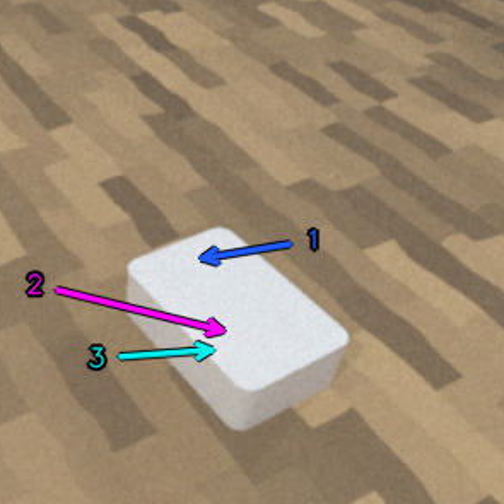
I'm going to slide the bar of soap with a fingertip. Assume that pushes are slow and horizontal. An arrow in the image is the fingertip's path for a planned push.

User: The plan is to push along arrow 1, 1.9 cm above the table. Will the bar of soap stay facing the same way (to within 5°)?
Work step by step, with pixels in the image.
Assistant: The push goes from [289, 244] to [202, 258].
In the image, it goes mostly left.
The center of mass is at [229, 321]. Projected to the push's height, it's at [231, 308].
The push's line passes above the center of mass.
Pushing left, above the center of mass, turns it counterclockwise.
Answer: No
